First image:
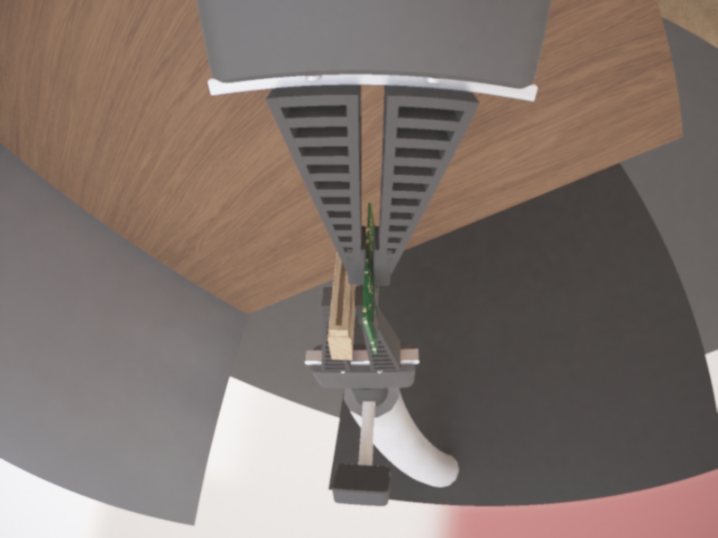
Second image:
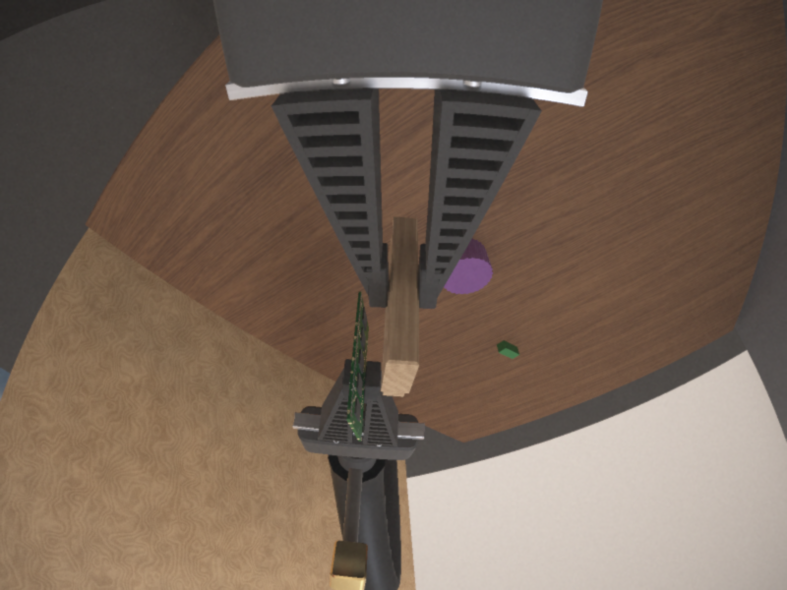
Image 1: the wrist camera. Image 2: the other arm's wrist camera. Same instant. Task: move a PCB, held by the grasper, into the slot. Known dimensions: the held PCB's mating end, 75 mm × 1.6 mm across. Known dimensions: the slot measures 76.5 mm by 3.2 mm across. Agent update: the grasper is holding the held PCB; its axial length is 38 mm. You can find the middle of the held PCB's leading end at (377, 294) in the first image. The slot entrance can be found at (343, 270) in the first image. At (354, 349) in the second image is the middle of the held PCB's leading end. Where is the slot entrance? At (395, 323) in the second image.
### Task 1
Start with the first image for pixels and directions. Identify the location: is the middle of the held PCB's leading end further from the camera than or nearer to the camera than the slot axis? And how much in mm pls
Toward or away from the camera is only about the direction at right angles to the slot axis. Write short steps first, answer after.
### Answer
The first image: leading end at (377, 294), slot at (343, 270)
The second image: leading end at (354, 349), slot at (395, 323)
Let g be the gap along the axis, d the offset away from the first image's camera, and s the offset to the right in the first image
s ≈ 19.8 mm
In the first image it looks -15.4 mm out along the axis: 0.62 g + 0.78 d - 0.06 s = -15.4
In the second image it looks 17.0 mm out along the axis: 0.56 g - 0.83 d + 0.07 s = 17.0
Solving: g = 0.4 mm, d = -18.5 mm
Answer: Nearer, 18.5 mm

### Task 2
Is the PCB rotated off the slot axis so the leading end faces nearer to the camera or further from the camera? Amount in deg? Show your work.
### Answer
If it were straight, the PCB would be seen about 34° from end-on
It's seen about 35° from end-on
Its tail end leans 35 - 34 = 1° further from the camera, so its leading end points nearer to the camera
Answer: Nearer, 1°

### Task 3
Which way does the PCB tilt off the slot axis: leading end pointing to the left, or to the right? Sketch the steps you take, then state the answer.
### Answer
Leading end at (377, 294)
30 mm back along its center line: (369, 261)
If it were straight, that would be at (379, 261)
The difference has a component of 9.7 px to the left
At about 1.97 px/mm, that's 9.7 / 1.97 = 4.9 mm
Its tail end leans asin(4.9 / 30) = 9° that way, so its leading end points to the right
Answer: Right

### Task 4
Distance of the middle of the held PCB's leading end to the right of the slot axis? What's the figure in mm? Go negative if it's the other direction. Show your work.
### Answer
Leading end at (377, 294), slot at (343, 270)
Gap along the axis ≈ 0.4 mm
Pushed straight in, it lands at (377, 294)
Its miss has a component of 33.3 px to the right
Scale that way ≈ 1.68 px/mm
Offset = 33.3 / 1.68 = 19.8 mm
Answer: 19.8
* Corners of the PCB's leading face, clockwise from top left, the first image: (376, 248), (379, 248), (377, 351), (374, 351)
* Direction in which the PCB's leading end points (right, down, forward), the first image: [0.17, 0.62, 0.77]
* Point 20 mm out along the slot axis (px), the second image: (392, 342)
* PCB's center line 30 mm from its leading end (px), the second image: (362, 374)
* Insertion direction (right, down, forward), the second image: [0.10, -0.61, -0.79]
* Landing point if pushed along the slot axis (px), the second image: (354, 348)

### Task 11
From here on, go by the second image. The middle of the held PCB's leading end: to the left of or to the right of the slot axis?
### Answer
Left
